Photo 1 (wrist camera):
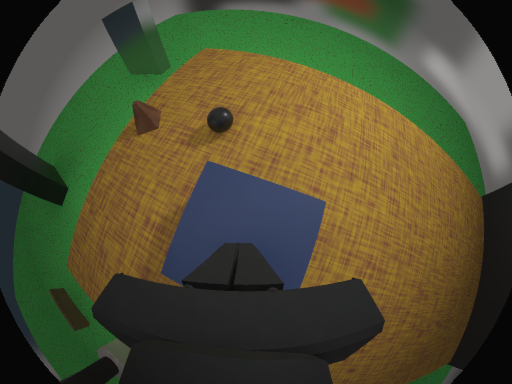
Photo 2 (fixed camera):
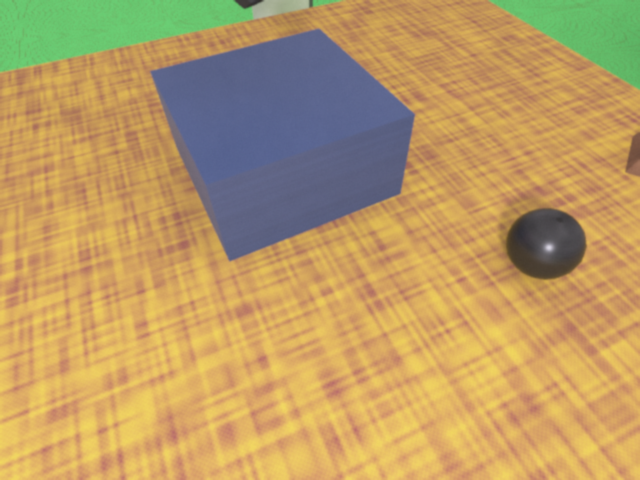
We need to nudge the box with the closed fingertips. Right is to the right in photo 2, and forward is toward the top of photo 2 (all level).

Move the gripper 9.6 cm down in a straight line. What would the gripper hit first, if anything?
The box
